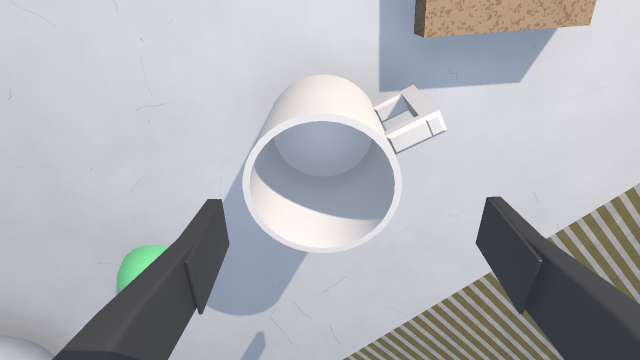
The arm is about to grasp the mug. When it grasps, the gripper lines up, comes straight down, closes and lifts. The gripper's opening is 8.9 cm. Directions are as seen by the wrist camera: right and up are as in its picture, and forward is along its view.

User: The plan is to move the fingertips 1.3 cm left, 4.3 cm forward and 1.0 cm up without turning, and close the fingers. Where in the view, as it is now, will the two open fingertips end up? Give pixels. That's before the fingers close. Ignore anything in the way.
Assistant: (224, 190) and (411, 189)

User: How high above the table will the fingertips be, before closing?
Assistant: 9.5 cm

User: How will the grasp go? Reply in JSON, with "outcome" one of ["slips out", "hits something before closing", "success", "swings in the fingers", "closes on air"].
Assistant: {"outcome": "closes on air"}
